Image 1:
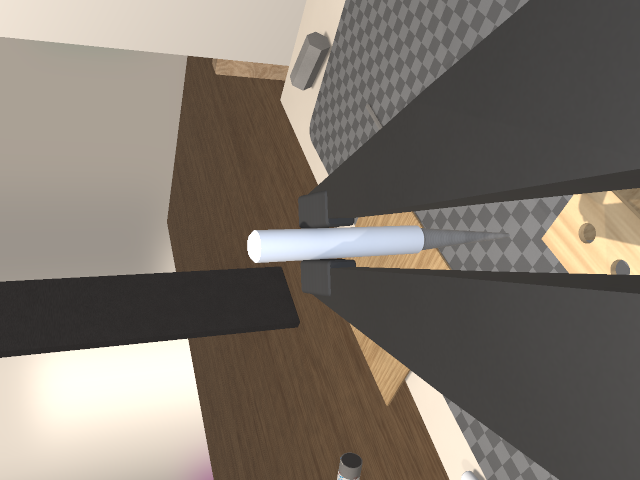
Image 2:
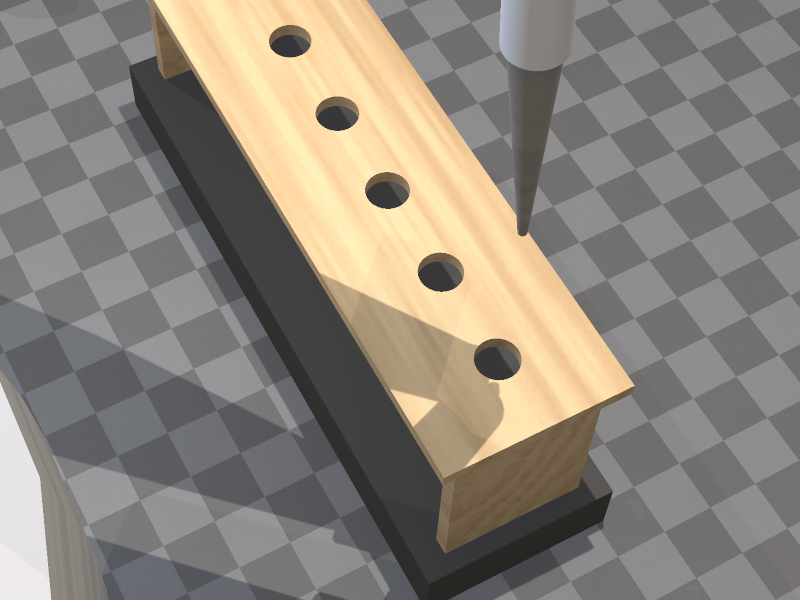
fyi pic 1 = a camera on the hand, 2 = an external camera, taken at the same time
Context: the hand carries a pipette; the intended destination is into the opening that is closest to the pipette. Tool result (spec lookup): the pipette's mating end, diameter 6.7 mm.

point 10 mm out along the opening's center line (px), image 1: (565, 234)
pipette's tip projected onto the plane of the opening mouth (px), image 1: (585, 232)
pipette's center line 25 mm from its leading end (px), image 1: (447, 238)

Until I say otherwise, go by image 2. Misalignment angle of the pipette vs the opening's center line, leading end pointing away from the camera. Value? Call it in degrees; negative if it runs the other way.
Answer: -1
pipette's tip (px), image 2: (522, 232)
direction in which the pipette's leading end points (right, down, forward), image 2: [0.02, 0.55, 0.84]
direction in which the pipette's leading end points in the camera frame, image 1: [0.89, -0.04, 0.45]
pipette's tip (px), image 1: (508, 235)
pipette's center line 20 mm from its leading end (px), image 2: (529, 136)

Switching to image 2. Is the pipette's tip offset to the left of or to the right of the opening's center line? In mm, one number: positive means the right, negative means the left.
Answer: 0.5

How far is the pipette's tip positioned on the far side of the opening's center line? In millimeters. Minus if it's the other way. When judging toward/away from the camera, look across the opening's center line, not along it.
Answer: -0.4

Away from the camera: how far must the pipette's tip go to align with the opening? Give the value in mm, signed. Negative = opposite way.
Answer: 0.4
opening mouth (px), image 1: (587, 233)
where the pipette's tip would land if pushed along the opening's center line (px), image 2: (500, 361)
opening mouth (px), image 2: (497, 359)

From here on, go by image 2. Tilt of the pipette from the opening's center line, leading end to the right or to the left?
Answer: right

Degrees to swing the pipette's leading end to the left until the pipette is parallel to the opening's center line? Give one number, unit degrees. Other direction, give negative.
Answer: 3

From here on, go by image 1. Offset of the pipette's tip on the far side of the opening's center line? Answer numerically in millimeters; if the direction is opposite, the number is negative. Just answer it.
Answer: 0.6

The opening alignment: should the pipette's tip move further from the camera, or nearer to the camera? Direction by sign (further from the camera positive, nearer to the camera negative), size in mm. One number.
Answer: -0.6
